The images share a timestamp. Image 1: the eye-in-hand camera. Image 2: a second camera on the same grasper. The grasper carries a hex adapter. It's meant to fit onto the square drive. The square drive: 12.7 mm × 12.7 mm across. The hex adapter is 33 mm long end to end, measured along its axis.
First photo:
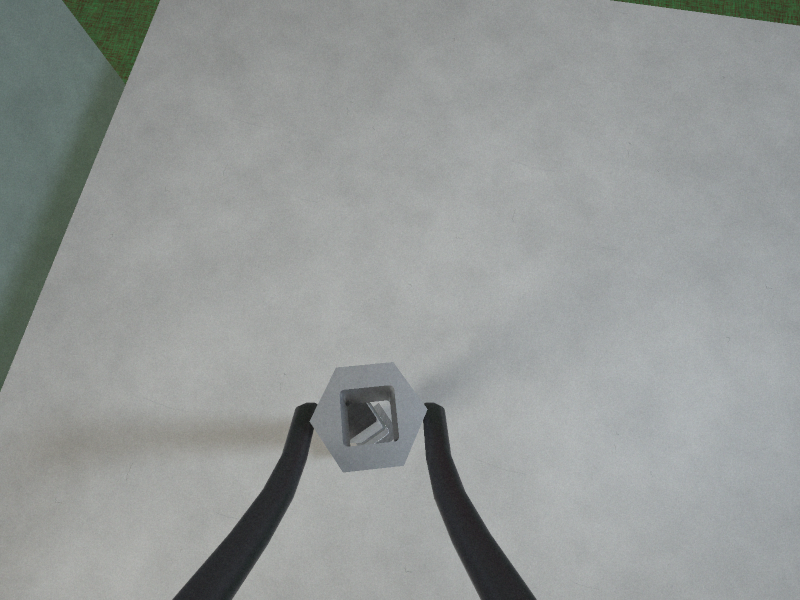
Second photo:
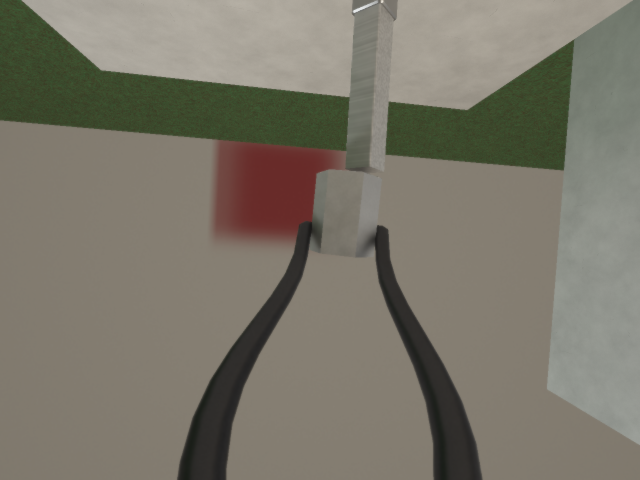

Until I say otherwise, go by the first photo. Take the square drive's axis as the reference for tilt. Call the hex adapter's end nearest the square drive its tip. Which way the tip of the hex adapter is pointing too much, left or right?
It points too much to the left.
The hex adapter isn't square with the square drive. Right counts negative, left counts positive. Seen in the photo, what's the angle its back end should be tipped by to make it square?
2°
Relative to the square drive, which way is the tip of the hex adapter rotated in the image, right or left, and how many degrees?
Left, 2 degrees
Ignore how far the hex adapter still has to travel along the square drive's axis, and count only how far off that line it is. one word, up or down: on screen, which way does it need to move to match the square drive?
up
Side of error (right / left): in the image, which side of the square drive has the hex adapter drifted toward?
Right
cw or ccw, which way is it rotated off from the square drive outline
cw
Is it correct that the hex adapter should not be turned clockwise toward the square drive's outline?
Yes
